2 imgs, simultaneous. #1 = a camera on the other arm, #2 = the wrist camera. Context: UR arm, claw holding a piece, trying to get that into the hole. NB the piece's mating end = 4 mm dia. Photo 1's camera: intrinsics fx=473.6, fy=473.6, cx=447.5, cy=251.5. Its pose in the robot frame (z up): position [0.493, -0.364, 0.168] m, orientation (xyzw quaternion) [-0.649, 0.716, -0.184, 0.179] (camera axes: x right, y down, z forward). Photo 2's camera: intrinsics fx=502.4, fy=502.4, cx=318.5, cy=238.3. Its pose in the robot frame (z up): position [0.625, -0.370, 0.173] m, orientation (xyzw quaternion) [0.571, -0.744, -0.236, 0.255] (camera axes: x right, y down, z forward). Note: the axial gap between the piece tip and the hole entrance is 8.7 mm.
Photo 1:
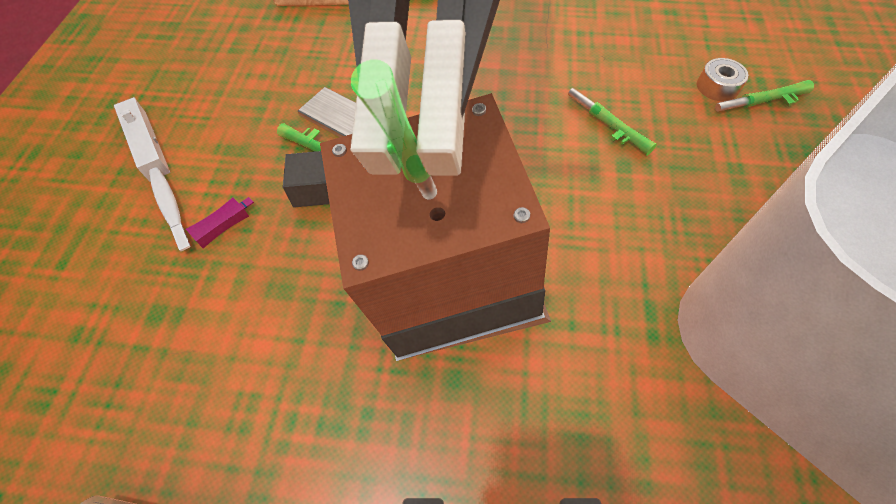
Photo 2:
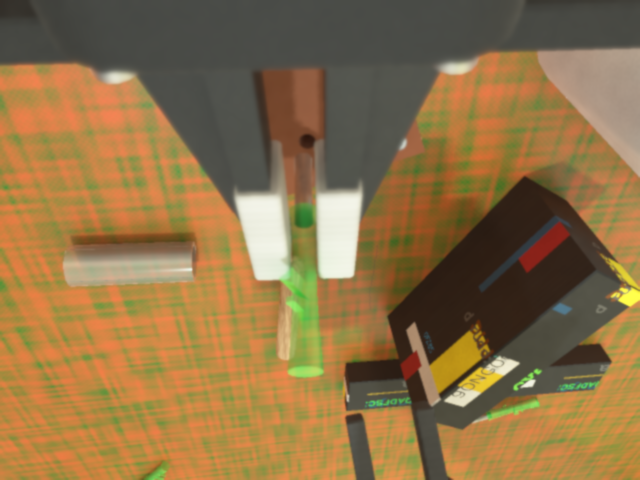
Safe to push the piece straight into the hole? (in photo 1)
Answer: No. Swing the piece's tail end 4° right and 15° farther from the camera, pivoting on its tip. Move the piece 1.1 mm closer to the camera. Then guide it straight in.
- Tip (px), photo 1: (429, 192)
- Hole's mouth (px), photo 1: (437, 214)
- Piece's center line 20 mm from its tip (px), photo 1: (412, 159)
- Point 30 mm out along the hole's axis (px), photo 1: (415, 136)
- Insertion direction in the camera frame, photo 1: [0.13, 0.47, 0.87]
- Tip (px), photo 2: (303, 158)
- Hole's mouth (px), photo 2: (307, 141)
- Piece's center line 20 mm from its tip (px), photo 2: (304, 231)
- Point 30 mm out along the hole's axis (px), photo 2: (304, 222)
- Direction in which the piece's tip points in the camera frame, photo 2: [-0.03, -0.85, 0.53]
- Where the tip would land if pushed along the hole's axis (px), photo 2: (304, 138)
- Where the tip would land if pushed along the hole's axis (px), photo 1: (434, 211)
